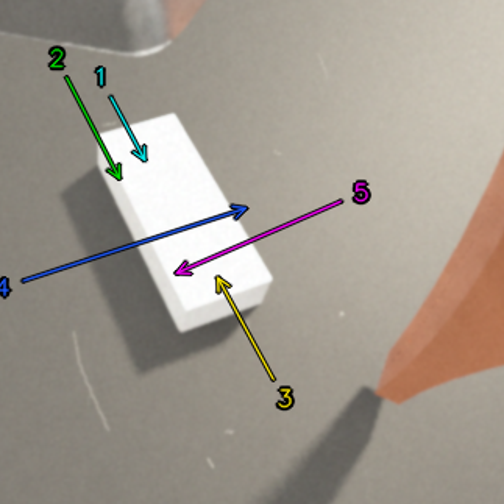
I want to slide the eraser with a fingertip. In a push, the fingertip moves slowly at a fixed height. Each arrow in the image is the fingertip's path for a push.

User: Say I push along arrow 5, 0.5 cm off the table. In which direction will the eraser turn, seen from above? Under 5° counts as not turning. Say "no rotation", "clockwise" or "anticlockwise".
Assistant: clockwise
